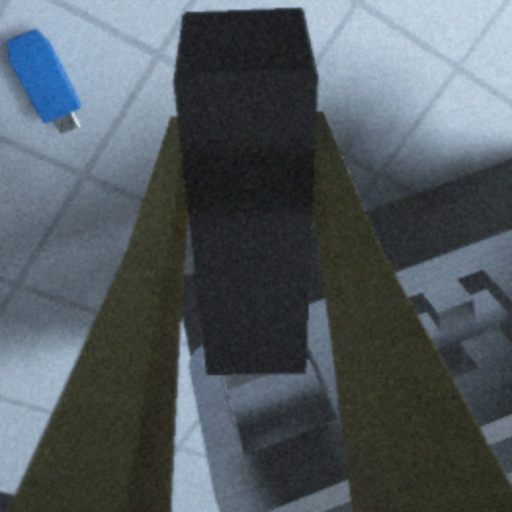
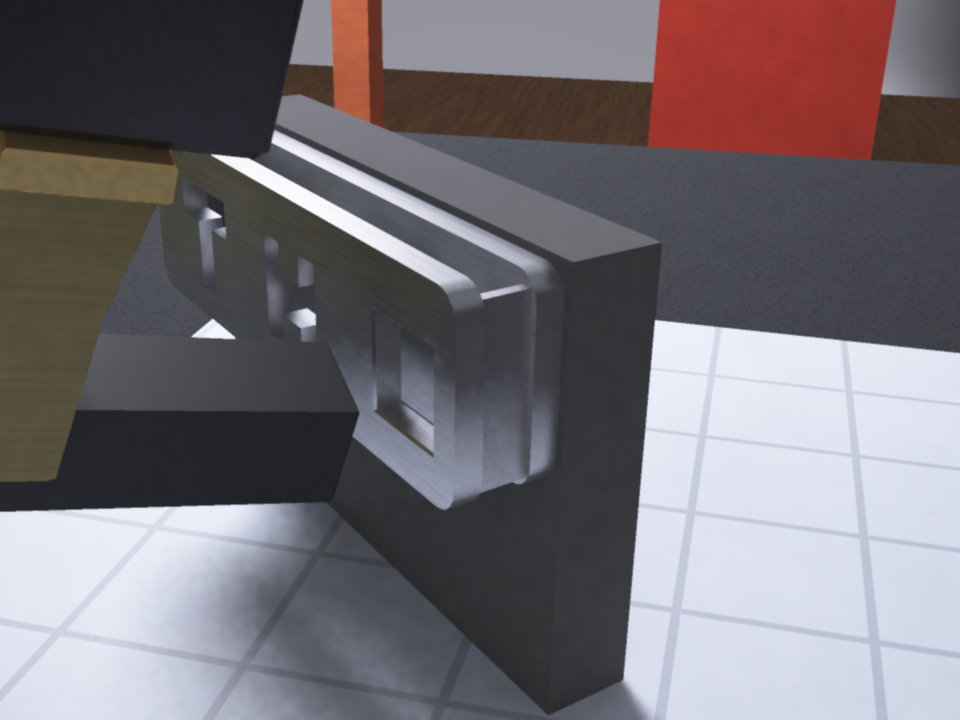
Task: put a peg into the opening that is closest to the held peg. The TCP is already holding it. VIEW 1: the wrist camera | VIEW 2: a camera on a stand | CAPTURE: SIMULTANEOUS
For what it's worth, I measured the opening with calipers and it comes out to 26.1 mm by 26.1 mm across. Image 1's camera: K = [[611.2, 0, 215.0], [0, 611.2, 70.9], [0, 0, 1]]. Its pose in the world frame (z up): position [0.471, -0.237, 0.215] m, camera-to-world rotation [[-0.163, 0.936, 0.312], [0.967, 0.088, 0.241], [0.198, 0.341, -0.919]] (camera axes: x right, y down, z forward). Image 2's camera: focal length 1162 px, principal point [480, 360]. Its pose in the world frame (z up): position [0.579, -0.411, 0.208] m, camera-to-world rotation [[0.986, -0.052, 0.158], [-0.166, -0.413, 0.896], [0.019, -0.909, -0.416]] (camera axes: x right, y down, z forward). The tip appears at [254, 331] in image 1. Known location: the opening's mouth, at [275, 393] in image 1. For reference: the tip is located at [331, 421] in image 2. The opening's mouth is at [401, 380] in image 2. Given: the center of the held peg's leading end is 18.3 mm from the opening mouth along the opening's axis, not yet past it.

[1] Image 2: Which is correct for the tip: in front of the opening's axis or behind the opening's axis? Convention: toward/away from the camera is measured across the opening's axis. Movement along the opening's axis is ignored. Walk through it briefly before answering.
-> Image 2: tip at [331, 421], opening at [401, 380]
Image 1: tip at [254, 331], opening at [275, 393]
Let g be the gap along the axis, d the offset away from image 2's camera, and s the offset downward in image 2
s ≈ 4.7 mm
In image 2 it looks 17.3 mm out along the axis: 0.89 g + 0.46 d = 17.3
In image 1 it looks -0.5 mm across the axis (right is positive): 0.86 d - 0.52 s = -0.5
Solving: g = 18.3 mm, d = 2.3 mm
Answer: behind
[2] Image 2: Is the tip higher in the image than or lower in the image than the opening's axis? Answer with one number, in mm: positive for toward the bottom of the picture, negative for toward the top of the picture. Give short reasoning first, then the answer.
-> Tip at [331, 421], opening at [401, 380]
Gap along the axis ≈ 18.3 mm
Pushed straight in, it lands at [402, 401]
Its miss has a component of 20.4 px toward the bottom of the picture
Scale that way ≈ 4.36 px/mm
Offset = 20.4 / 4.36 = 4.7 mm
Answer: +4.7
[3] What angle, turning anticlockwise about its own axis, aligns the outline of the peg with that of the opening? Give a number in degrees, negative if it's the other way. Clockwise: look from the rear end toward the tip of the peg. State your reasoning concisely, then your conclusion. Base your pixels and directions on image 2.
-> Across its tip, its midline runs from [319, 461] to [344, 379]
Matched to the opening, that would run from [323, 468] to [340, 372]
So it's rolled about 15° clockwise
Answer: +15
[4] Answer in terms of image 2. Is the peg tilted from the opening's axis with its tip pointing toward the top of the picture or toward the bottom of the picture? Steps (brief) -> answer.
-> Tip at [331, 421]
50 mm back along its center line: [98, 420]
If it were straight, that would be at [108, 483]
The difference has a component of 63.5 px toward the top of the picture
At about 4.98 px/mm, that's 63.5 / 4.98 = 12.8 mm
Its rear end leans asin(12.8 / 50) = 15° that way, so its tip points toward the bottom of the picture
Answer: down
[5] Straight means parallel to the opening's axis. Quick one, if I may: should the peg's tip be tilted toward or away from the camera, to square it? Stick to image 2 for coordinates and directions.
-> Away
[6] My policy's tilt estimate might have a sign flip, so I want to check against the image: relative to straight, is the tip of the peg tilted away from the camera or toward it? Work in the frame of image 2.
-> The tip is tilted toward the camera.
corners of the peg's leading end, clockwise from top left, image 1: [212, 295], [294, 294], [302, 372], [210, 373]
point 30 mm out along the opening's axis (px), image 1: [250, 313]
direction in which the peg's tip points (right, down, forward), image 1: [0.06, 0.84, 0.54]
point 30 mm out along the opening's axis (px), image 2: [281, 412]
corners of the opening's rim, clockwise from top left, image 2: [372, 309], [432, 348], [432, 454], [374, 409]
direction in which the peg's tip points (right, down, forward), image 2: [0.88, 0.03, 0.47]
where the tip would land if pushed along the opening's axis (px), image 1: [269, 378]
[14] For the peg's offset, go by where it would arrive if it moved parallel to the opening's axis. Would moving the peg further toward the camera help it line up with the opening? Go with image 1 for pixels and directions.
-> Yes
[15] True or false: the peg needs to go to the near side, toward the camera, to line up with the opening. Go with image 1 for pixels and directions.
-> True
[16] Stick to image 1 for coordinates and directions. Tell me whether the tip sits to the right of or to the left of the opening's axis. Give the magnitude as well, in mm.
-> left, 0.5 mm
